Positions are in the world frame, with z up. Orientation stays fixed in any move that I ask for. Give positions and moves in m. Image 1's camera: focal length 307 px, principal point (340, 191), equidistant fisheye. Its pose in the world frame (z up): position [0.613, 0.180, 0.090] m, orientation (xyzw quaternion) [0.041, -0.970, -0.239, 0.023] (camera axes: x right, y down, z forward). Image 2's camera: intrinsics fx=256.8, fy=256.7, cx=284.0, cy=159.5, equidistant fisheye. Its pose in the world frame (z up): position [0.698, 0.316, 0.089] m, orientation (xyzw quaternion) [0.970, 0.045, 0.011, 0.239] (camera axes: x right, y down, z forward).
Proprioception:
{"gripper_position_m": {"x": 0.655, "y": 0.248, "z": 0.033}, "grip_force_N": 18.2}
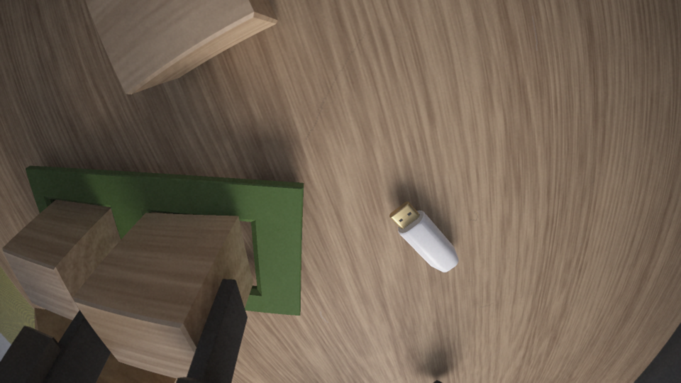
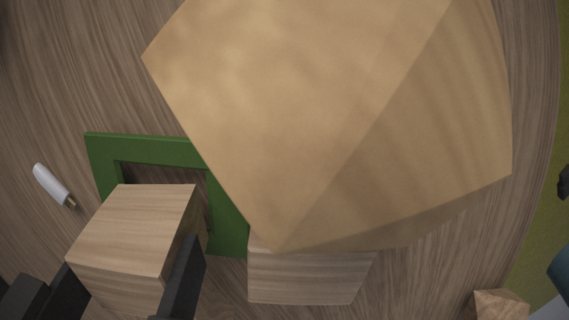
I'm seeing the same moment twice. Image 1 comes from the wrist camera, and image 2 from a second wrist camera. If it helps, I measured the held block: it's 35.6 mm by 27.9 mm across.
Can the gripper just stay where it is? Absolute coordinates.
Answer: {"x": 0.655, "y": 0.248, "z": 0.033}

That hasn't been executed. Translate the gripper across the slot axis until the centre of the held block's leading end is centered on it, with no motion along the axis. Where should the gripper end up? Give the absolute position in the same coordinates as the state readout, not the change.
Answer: {"x": 0.655, "y": 0.253, "z": 0.033}

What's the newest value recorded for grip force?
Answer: 18.2 N
